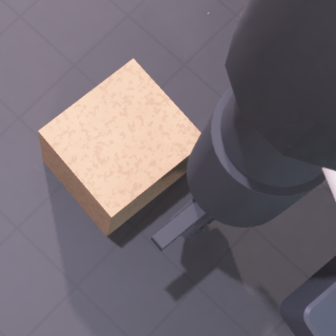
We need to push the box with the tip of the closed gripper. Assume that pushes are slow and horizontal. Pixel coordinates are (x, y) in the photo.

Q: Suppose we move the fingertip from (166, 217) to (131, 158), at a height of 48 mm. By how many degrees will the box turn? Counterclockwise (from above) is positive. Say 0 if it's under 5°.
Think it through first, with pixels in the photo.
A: In the photo, it goes mostly up.
The center of mass is at (119, 151). Projected to the push's height, it's at (121, 141).
The push's line passes through the center of mass.
Pushing up, through the center of mass, slides it with almost no turn.
Answer: 0
